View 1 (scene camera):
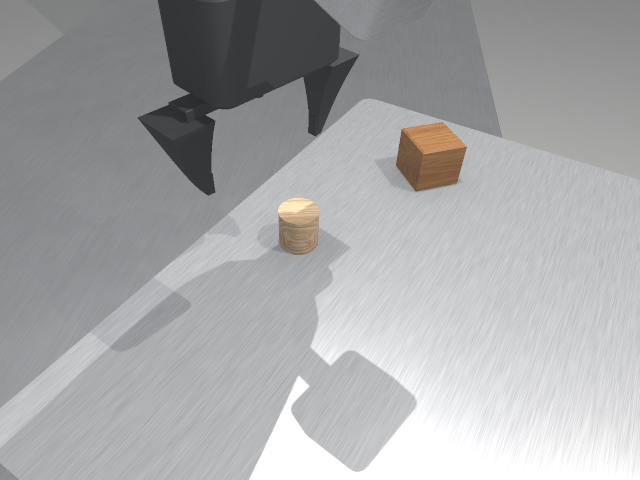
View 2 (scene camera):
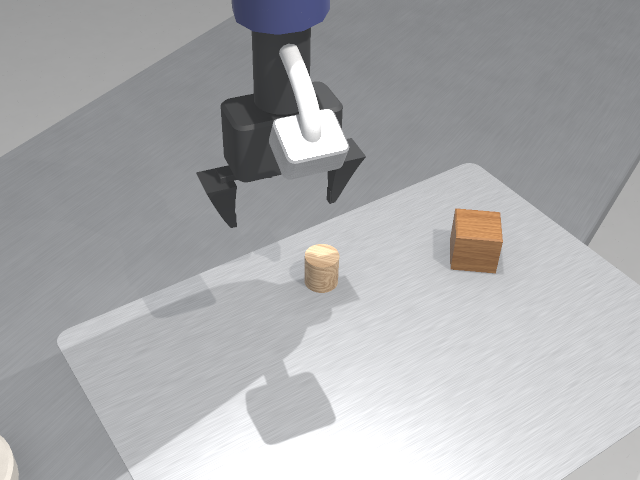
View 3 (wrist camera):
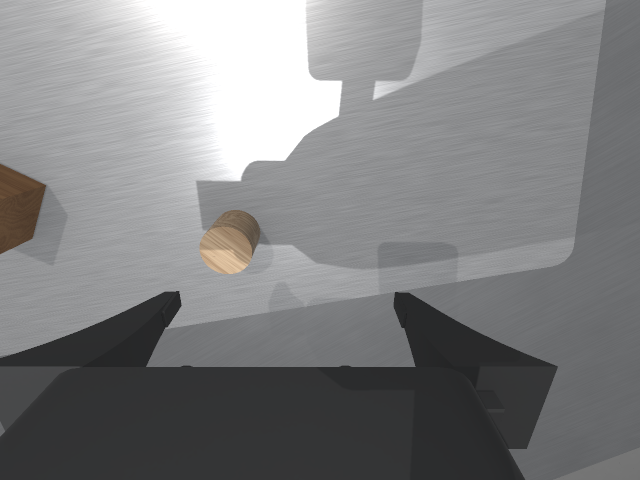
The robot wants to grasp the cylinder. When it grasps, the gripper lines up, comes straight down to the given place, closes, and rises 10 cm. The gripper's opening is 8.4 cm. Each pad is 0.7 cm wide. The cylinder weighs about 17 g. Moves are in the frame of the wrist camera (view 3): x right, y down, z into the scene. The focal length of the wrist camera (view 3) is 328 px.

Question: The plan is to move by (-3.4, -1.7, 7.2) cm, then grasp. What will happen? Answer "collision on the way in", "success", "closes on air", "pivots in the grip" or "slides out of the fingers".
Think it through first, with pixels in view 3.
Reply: Open fingertips: (175, 249) and (312, 250)
Their height above the table: 3.7 cm
Way in: clear.
Between the pads: nothing. They close 0.3 cm short of it.
Answer: closes on air

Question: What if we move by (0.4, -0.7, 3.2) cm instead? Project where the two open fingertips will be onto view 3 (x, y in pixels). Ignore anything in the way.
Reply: (216, 271) and (387, 272)

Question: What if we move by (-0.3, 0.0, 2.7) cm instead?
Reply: (198, 288) and (374, 288)

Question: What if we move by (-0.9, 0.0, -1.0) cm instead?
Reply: (143, 302) and (374, 303)

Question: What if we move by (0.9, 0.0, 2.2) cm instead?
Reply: (219, 289) and (401, 290)

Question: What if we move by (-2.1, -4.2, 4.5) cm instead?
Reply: (178, 203) and (336, 204)

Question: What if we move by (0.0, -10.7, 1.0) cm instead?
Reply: (190, 40) and (388, 43)

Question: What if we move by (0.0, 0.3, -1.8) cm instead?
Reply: (157, 317) and (406, 318)

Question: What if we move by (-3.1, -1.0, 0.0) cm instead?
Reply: (101, 273) and (315, 274)
